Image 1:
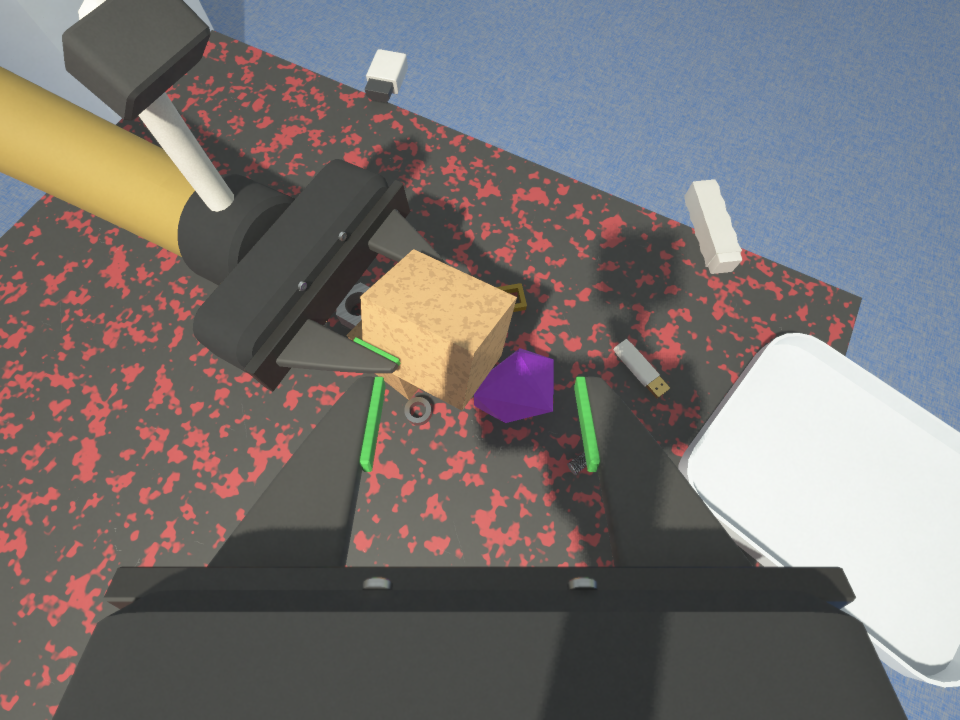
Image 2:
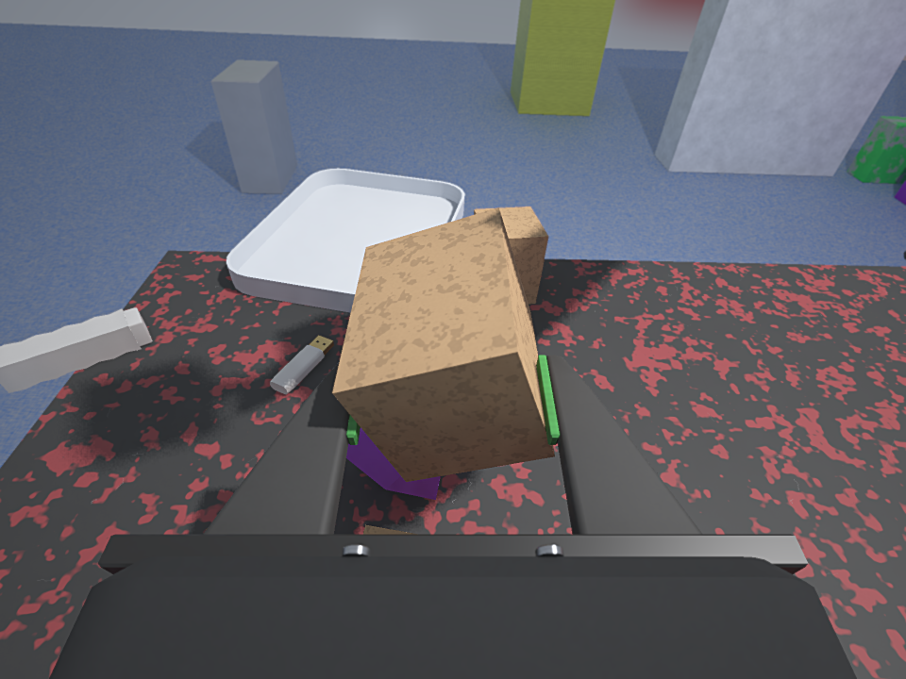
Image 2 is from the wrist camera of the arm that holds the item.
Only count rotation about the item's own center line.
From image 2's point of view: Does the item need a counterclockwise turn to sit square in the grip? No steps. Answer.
No
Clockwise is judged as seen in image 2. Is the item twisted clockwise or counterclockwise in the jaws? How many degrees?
Counterclockwise, 19 degrees
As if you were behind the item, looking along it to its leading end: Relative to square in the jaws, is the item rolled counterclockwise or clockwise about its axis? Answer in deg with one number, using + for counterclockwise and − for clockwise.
19
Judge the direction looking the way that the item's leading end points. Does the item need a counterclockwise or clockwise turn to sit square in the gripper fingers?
Clockwise
